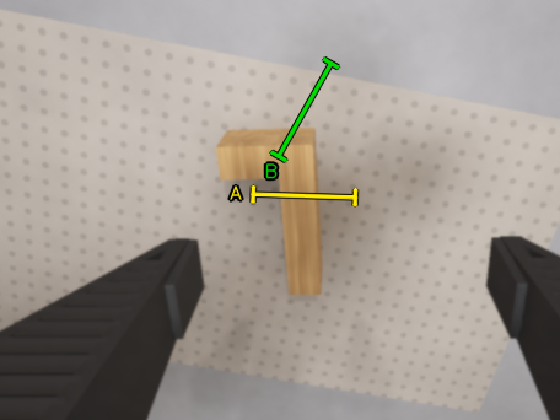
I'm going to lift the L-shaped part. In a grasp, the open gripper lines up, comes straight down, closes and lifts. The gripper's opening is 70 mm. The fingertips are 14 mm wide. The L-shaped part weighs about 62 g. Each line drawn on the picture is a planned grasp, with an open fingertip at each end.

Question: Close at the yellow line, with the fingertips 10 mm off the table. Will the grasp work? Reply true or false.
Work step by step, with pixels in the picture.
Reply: Open fingertips: [253, 194] and [355, 197]
Way in: clear.
The fingers overlap it by 21 mm from their tips.
Width at the pads: 22 mm
Once gripped, the pads press on it head-on.
Weight: about 62 g
Center of mass: [289, 198], 7 mm horizontally from the middle of where it's gripped
The pads can hold that.
Answer: true
